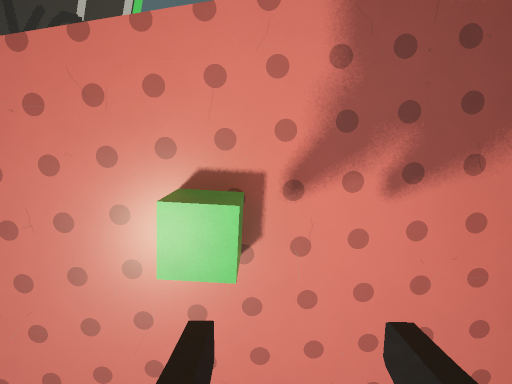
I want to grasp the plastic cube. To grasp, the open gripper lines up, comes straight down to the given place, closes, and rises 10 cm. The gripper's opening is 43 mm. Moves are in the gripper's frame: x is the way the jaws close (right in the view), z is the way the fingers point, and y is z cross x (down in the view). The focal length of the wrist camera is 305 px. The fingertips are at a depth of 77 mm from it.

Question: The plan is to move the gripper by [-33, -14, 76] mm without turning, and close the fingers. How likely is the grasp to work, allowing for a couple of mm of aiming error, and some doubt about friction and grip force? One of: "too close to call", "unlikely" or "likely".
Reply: too close to call
